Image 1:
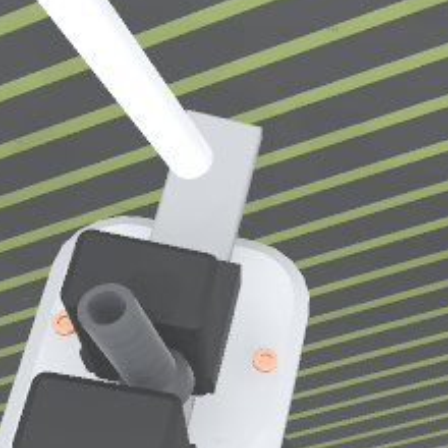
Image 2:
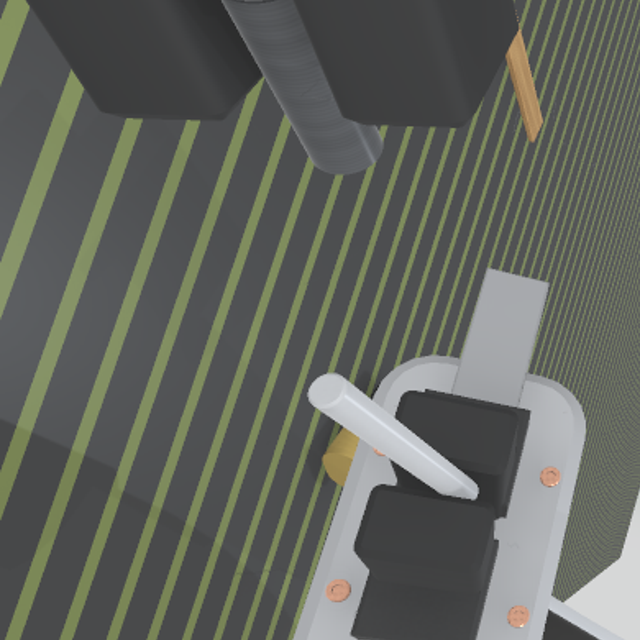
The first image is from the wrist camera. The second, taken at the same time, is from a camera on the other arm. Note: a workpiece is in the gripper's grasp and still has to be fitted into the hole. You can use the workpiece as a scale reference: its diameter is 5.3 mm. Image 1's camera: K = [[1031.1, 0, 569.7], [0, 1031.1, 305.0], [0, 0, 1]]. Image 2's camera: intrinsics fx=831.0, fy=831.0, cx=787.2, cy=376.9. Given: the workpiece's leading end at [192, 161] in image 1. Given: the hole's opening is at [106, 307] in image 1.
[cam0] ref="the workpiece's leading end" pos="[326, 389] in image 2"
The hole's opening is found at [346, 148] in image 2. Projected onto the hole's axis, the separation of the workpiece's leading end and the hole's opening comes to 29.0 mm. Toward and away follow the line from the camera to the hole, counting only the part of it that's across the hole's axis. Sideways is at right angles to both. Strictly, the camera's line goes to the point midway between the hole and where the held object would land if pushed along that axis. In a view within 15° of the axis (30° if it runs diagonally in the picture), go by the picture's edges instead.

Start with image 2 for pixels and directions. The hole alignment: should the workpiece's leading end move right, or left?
right

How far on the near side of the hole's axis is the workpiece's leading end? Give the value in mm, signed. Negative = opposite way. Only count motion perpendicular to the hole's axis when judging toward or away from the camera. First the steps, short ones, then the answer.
Image 2: tip at [326, 389], hole at [346, 148]
Image 1: tip at [192, 161], hole at [106, 307]
Let g be the gap along the axis, d the offset away from image 2's camera, and s the offset to the right in image 2
s ≈ -17.3 mm
In image 2 it looks 28.2 mm out along the axis: 0.73 g - 0.68 d - 0.07 s = 28.2
In image 1 it looks 10.1 mm out along the axis: 0.54 g + 0.84 d - 0.08 s = 10.1
Solving: g = 29.2 mm, d = -8.4 mm
=> 8.4

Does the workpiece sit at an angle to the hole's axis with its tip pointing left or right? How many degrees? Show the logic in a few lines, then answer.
Tip at [326, 389]
50 mm back along its center line: [462, 491]
If it were straight, that would be at [425, 511]
The difference has a component of 42.0 px right
At about 5.69 px/mm, that's 42.0 / 5.69 = 7.4 mm
Its tail end leans asin(7.4 / 50) = 9° that way, so its tip points left
=> 9° left
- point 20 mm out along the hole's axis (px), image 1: [56, 236]
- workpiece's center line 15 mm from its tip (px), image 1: [143, 94]
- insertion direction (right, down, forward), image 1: [-0.08, 0.46, 0.88]
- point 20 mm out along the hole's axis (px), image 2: [398, 251]
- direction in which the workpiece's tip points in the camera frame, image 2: [-0.02, -0.40, -0.91]
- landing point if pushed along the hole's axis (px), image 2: [222, 263]
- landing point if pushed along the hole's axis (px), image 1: [240, 275]

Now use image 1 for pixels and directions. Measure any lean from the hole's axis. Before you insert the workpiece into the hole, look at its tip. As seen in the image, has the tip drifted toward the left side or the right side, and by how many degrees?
The right side, 8 degrees

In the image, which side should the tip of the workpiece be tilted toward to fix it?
Left
